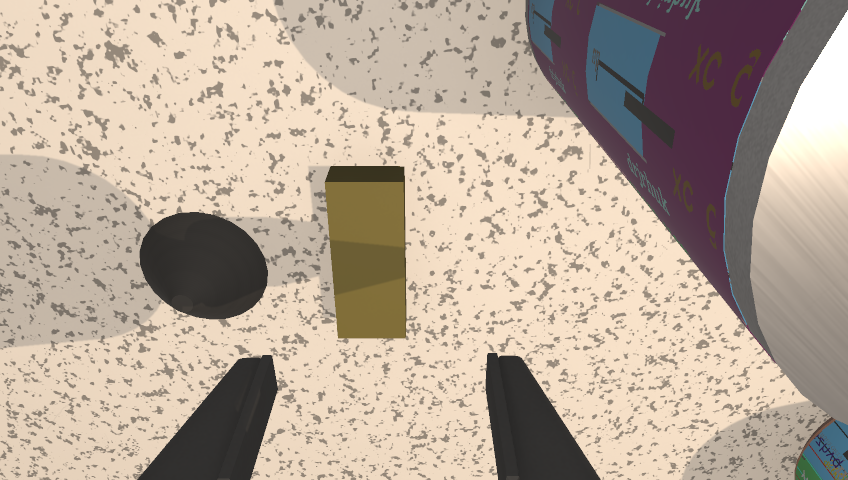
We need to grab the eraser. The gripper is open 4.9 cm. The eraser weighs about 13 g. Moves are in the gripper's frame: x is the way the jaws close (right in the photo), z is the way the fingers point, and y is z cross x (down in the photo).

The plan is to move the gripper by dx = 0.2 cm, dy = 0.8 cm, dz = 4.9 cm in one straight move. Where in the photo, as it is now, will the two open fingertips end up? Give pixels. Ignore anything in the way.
(320, 284) and (476, 282)

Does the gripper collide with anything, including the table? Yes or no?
No
